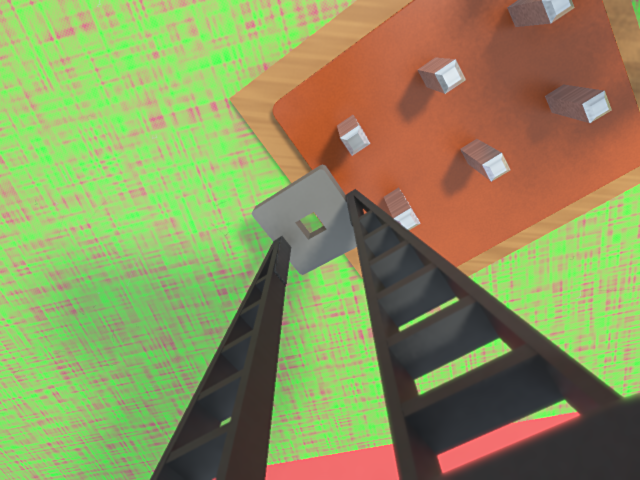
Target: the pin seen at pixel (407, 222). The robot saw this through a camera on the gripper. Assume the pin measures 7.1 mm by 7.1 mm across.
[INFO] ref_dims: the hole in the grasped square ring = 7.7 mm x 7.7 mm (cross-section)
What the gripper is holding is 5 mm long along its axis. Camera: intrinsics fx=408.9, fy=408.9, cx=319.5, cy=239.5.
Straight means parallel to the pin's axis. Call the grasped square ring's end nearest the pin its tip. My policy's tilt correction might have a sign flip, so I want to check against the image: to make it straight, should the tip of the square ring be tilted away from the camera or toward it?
The tip should be tilted away from the camera.
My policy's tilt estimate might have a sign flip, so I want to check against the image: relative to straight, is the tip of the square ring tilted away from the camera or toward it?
The tip is tilted toward the camera.
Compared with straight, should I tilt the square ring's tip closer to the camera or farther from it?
Farther from the camera.
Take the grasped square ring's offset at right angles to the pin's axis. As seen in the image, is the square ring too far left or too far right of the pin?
Too far left
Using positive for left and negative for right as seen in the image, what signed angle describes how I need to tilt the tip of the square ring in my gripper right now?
8°
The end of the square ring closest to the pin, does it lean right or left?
It leans right.
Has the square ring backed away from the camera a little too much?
No
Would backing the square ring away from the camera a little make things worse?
No
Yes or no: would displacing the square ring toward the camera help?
No
